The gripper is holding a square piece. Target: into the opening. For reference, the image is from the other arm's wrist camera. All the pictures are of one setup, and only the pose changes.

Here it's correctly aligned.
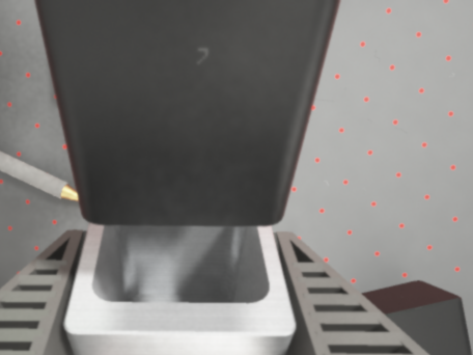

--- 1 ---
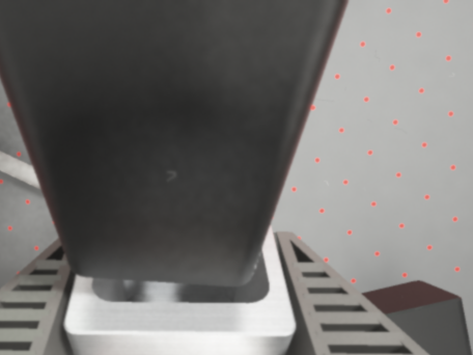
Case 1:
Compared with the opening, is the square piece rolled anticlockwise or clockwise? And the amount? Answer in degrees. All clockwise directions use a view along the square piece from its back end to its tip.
3° clockwise

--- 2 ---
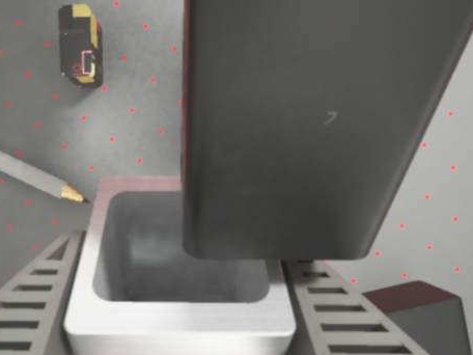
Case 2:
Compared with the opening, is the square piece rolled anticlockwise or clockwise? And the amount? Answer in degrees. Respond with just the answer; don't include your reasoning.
1° anticlockwise

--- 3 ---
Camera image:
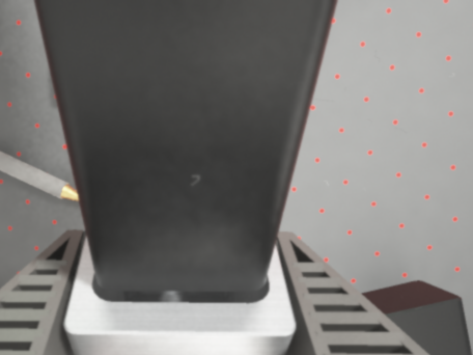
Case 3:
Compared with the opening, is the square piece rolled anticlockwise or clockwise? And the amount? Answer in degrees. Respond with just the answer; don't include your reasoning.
0°

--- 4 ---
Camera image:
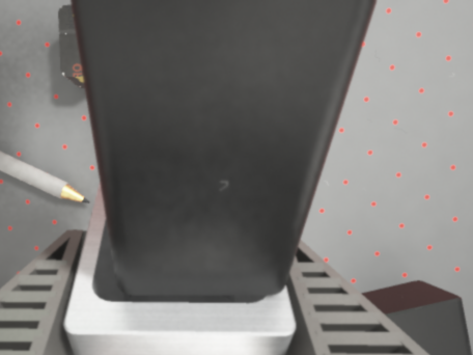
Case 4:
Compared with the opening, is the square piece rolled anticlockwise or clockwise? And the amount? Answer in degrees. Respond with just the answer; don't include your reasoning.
1° anticlockwise

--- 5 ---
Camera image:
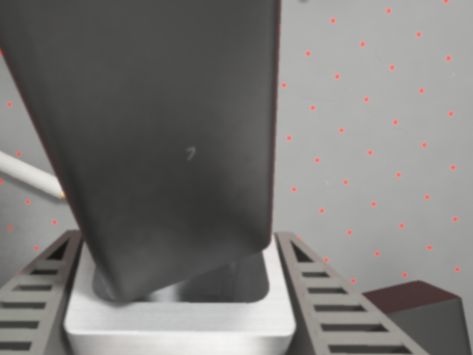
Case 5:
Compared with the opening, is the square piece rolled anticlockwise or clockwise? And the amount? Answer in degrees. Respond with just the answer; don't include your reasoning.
20° anticlockwise

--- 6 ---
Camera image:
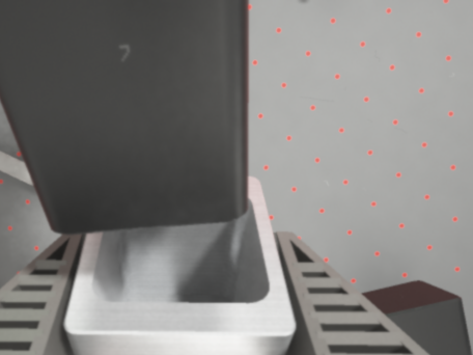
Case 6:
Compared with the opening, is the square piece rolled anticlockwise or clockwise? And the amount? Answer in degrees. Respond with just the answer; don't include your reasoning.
0°

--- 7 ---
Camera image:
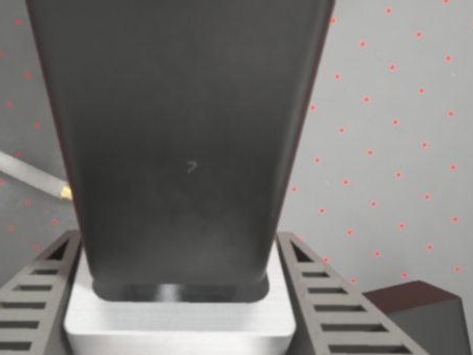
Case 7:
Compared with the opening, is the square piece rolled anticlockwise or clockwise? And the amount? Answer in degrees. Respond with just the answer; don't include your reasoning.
0°
